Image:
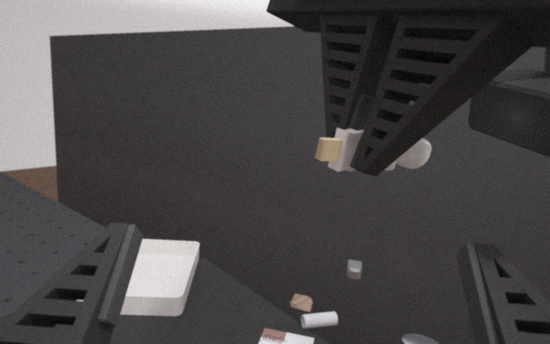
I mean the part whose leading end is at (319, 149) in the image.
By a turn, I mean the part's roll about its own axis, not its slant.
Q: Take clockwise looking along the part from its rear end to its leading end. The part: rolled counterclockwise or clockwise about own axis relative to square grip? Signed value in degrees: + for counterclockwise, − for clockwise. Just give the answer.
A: -0.1
